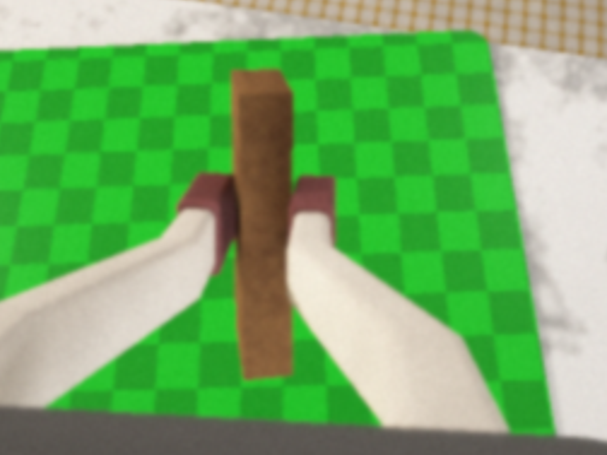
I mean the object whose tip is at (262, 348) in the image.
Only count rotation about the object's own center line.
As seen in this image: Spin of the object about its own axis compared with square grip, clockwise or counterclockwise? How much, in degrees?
Counterclockwise, 14 degrees
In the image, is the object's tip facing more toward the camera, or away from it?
Away
